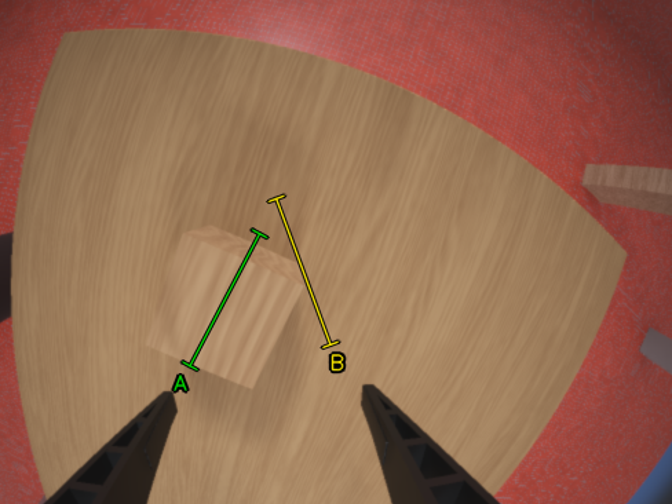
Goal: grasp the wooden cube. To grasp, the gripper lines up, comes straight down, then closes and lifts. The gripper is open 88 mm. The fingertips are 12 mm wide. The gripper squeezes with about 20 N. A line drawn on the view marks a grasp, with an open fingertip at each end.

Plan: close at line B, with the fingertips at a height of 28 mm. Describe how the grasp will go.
It slips out as the fingers close.
